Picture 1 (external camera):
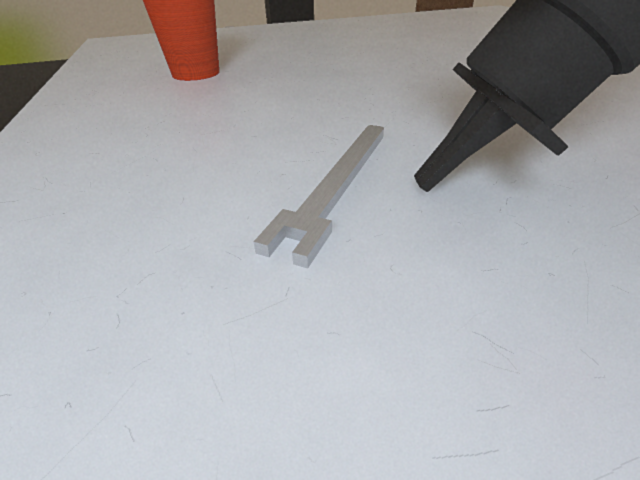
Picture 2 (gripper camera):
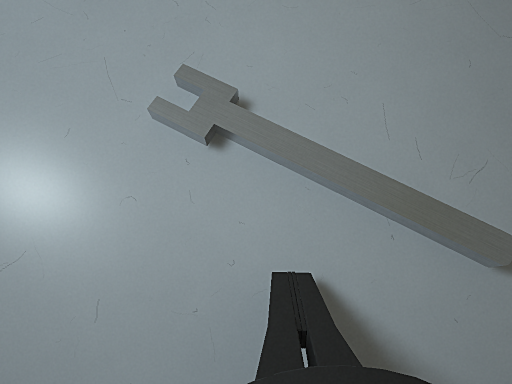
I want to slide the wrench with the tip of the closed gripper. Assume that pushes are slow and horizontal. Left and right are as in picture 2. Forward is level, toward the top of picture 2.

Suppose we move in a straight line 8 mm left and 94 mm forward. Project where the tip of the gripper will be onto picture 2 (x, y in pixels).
(268, 88)

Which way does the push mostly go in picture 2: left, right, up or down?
up

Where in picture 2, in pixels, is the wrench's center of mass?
(304, 157)

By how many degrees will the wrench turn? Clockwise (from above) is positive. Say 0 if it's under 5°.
17
